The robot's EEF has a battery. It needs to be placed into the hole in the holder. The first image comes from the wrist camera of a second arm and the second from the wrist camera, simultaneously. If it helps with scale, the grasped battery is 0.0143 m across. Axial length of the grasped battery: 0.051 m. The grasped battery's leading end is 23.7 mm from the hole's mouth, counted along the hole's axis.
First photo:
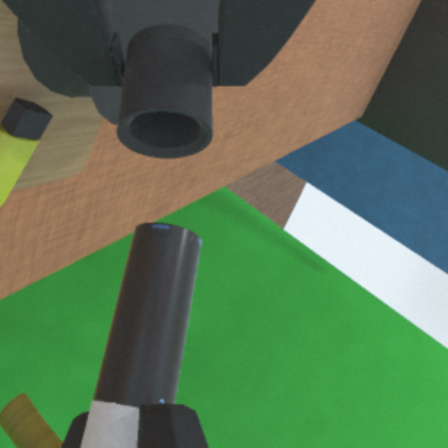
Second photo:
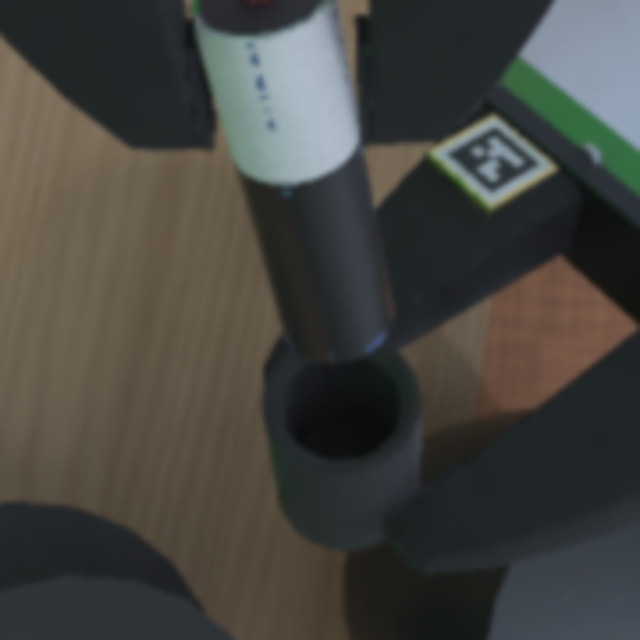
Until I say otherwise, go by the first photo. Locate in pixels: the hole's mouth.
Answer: [164, 135]

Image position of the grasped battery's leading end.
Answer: [168, 234]

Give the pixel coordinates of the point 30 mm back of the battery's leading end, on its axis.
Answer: [134, 401]

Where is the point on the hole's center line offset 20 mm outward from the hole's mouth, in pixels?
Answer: [160, 215]

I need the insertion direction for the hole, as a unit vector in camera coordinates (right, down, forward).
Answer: [0.00, -0.81, 0.59]

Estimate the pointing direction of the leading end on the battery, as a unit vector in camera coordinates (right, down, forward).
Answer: [0.15, -0.81, 0.57]

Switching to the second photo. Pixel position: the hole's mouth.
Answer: [341, 400]

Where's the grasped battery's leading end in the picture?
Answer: [338, 319]

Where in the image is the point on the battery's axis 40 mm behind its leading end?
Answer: [280, 73]

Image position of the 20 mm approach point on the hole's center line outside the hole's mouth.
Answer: [335, 322]

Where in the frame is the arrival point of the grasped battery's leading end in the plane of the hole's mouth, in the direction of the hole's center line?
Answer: [345, 412]

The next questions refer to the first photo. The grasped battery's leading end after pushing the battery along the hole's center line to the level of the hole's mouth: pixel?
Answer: [173, 137]

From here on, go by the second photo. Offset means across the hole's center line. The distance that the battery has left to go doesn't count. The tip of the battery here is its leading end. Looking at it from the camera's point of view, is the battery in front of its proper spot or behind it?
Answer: front

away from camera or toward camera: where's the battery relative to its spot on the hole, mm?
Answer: toward camera, 2.0 mm

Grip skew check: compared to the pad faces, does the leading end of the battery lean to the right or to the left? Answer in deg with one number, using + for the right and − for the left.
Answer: 6

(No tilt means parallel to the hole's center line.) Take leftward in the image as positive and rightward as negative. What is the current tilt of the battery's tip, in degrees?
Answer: -6°

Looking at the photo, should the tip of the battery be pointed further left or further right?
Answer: It should be pointed further left.

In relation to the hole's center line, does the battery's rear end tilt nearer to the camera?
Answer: No

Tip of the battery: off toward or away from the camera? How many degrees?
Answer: Toward, 7°

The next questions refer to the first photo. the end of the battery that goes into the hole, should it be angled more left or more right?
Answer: left

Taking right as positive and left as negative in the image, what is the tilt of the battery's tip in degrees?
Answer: 9°
